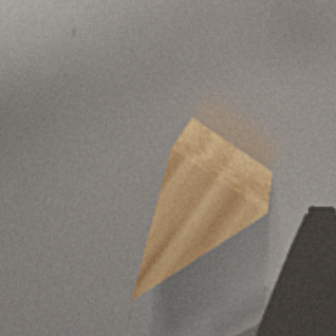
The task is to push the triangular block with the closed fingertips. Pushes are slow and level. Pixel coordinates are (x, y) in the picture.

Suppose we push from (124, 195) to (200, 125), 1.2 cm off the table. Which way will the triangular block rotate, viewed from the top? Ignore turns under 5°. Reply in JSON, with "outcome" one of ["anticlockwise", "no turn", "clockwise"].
{"outcome": "clockwise"}
